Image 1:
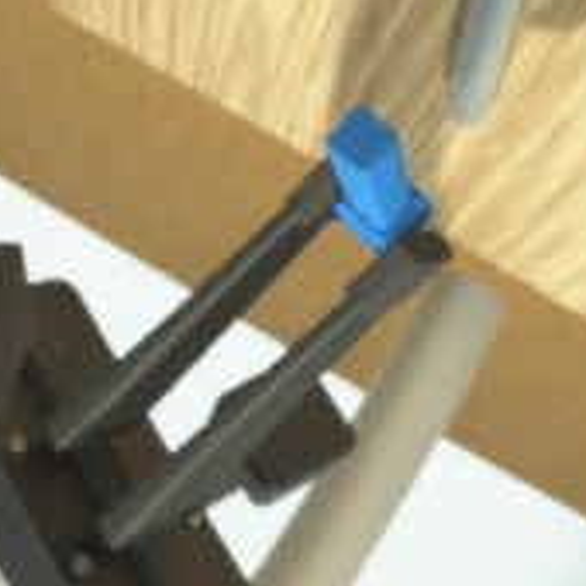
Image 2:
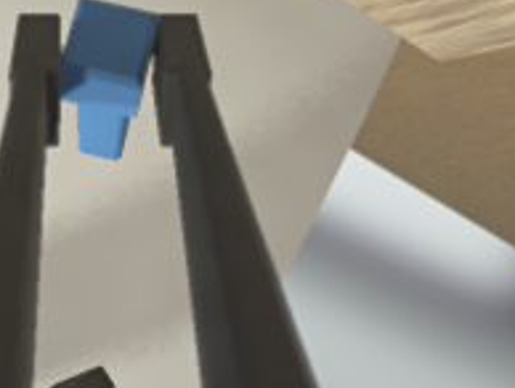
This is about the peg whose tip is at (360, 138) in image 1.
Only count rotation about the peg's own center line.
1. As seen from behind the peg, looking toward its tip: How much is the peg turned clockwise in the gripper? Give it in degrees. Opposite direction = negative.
14.4
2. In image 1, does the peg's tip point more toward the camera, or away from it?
Toward
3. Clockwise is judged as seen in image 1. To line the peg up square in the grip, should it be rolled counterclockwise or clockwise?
Clockwise
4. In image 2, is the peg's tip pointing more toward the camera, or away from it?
Away
